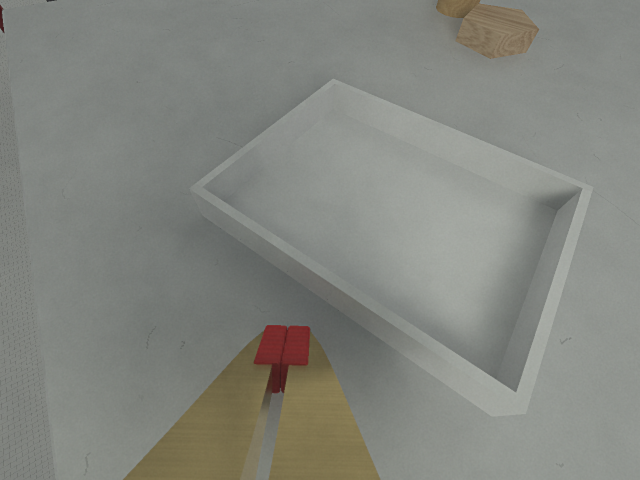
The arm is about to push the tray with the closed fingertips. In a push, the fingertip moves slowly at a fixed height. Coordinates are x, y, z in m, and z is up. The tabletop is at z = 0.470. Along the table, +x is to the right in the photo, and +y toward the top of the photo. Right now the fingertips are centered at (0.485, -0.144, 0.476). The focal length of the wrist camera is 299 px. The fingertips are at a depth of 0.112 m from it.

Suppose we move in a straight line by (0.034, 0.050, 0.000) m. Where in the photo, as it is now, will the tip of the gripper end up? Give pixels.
(367, 230)

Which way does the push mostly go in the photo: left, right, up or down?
up

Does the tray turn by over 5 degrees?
No.
